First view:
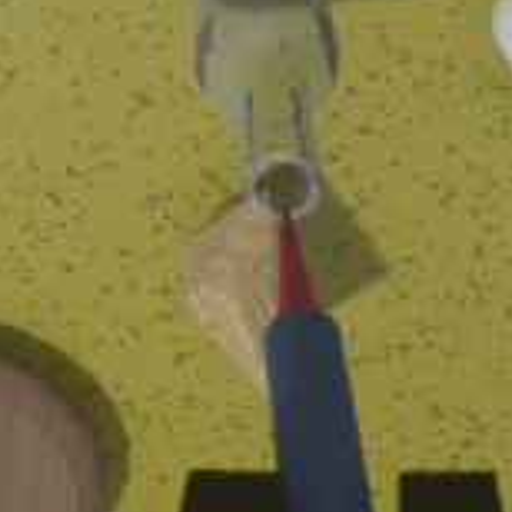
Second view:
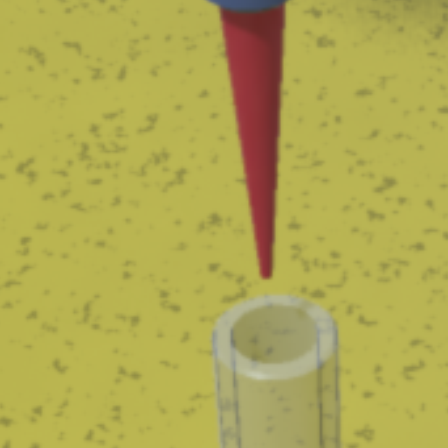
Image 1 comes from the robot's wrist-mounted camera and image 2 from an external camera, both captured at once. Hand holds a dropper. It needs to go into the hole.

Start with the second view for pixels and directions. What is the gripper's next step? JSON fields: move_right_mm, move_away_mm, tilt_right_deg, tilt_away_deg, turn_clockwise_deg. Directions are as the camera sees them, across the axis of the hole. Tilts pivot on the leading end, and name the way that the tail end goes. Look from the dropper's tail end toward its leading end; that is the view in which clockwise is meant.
{"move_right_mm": 0.5, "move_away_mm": -0.4, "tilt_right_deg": 0, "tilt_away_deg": 0, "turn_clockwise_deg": 0}
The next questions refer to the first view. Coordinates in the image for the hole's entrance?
[282, 188]
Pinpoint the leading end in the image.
[284, 207]
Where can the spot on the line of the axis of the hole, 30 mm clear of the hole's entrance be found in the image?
[297, 298]
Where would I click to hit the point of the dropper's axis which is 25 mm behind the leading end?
[297, 303]
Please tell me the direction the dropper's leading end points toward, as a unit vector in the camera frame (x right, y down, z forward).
[-0.12, -0.37, 0.92]
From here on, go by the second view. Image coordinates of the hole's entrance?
[274, 333]
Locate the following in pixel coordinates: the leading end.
[266, 275]
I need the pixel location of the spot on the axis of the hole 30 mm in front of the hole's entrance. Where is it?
[261, 78]
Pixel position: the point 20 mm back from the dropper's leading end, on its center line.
[257, 102]
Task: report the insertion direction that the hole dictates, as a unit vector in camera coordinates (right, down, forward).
[0.08, 0.69, 0.72]
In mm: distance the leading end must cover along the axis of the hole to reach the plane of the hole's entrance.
7.1 mm
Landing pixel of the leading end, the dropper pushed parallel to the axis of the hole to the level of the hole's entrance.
[269, 331]
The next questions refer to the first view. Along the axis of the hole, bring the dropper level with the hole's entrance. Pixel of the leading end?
[281, 184]
